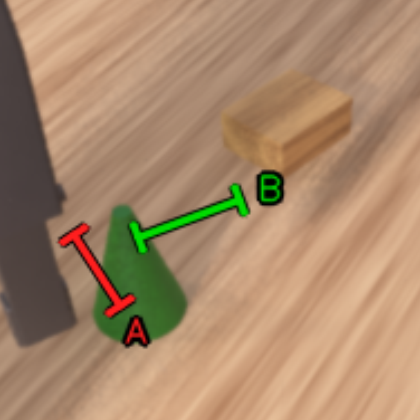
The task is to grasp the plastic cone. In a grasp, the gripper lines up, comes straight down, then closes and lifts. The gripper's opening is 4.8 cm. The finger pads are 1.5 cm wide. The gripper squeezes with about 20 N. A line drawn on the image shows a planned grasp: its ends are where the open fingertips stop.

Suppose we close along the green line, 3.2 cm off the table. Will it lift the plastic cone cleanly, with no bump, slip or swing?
No.
